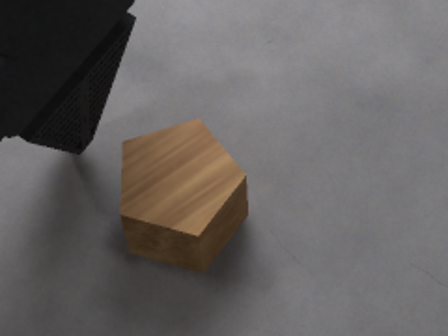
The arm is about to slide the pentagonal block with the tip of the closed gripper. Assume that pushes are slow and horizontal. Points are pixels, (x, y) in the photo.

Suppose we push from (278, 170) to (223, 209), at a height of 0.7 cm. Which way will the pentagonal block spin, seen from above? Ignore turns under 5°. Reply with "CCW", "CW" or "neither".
CW
